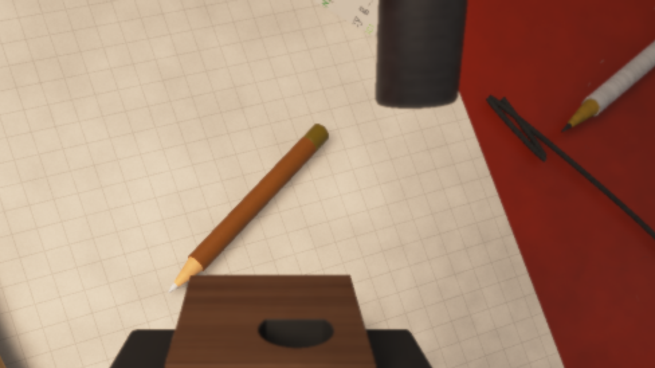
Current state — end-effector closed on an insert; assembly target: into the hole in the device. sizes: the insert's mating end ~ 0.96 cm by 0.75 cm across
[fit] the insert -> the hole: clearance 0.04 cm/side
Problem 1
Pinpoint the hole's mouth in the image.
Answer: (295, 329)
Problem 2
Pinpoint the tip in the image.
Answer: (415, 101)
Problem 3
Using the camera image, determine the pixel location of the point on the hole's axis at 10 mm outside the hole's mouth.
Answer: (297, 262)
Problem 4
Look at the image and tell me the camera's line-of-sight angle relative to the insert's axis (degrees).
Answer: 81°
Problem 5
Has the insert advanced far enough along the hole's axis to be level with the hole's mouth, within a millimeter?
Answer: no
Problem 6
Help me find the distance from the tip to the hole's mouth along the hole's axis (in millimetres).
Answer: 29.1 mm
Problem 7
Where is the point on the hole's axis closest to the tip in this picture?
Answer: (301, 105)
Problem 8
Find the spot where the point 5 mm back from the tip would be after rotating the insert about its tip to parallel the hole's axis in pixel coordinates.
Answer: (421, 53)
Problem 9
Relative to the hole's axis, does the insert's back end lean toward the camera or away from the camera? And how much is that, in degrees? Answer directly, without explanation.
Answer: toward, 1°
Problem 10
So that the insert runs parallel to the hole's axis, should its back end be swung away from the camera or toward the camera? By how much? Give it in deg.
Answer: away, 1°
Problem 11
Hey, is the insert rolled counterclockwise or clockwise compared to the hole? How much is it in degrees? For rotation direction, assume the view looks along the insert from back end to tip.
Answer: 0°
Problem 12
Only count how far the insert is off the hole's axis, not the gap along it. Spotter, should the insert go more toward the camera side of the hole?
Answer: Yes
